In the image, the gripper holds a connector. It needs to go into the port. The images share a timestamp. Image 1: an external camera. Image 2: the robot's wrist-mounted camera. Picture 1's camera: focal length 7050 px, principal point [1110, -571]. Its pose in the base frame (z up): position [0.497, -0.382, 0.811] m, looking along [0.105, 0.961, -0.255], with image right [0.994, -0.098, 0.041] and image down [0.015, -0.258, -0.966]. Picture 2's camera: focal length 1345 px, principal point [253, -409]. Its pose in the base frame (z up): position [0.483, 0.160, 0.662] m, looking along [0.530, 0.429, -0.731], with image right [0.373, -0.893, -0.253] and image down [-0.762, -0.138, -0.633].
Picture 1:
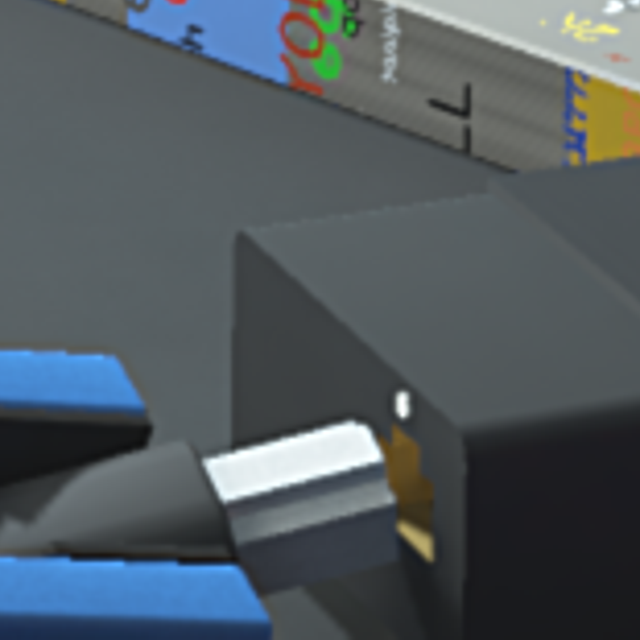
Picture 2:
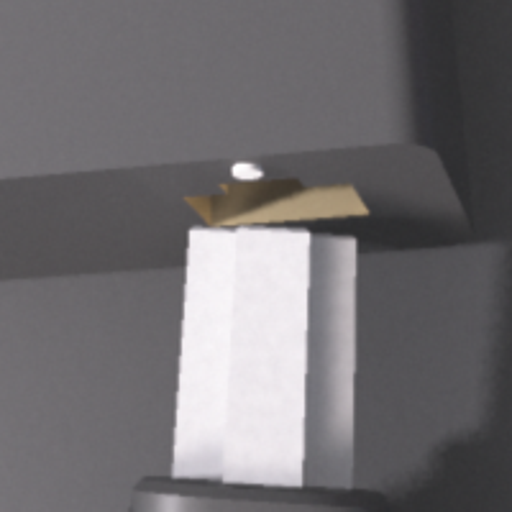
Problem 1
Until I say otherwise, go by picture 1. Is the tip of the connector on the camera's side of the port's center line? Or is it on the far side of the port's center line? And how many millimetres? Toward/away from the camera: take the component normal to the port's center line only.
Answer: 0 mm
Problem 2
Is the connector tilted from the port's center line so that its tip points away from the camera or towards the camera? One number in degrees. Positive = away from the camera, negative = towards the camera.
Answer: -9
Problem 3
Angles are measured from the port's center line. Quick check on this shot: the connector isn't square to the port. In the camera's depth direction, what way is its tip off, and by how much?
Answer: Toward the camera, 9°
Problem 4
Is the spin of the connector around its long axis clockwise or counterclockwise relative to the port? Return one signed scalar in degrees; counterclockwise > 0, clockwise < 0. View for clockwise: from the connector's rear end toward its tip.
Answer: -15
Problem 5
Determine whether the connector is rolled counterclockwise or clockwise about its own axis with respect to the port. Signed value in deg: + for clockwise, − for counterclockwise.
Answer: +15
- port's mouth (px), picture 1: [404, 497]
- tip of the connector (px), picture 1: [379, 489]
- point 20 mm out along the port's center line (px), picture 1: [190, 533]
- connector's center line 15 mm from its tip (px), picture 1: [214, 533]
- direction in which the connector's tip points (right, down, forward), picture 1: [0.92, -0.20, 0.34]
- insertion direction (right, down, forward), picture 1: [0.88, -0.09, 0.47]
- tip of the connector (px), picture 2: [272, 236]
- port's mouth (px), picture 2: [277, 205]
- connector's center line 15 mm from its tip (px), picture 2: [261, 485]
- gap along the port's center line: 2 mm
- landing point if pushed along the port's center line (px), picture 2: [272, 201]
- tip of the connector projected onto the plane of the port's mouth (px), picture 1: [403, 485]
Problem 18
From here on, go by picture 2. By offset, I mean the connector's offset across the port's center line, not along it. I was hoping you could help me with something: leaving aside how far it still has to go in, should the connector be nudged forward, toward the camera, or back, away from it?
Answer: back
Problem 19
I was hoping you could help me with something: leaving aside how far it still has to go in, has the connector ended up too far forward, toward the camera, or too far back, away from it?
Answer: forward
